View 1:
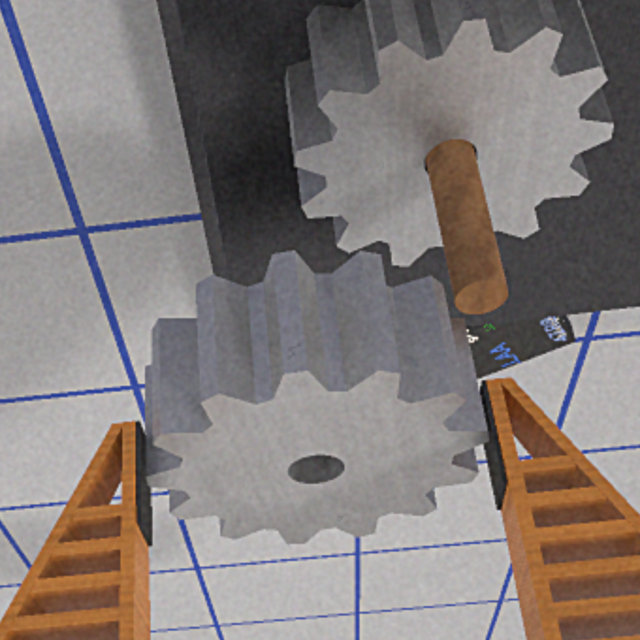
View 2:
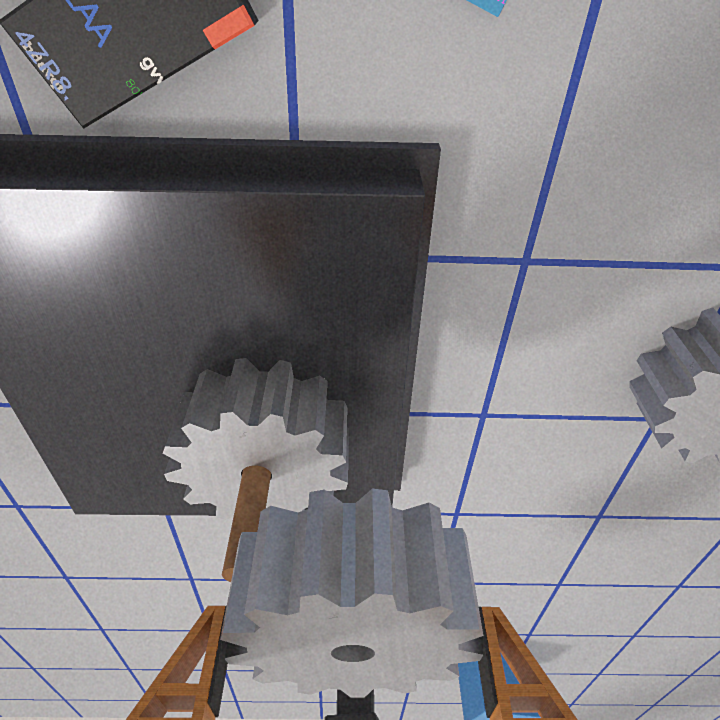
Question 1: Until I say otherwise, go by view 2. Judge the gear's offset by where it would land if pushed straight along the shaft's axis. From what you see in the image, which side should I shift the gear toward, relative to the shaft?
The left
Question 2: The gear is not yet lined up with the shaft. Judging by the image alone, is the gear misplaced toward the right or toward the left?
Toward the right
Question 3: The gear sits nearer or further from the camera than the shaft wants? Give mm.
Nearer, 11.9 mm.
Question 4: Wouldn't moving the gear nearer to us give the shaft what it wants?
No
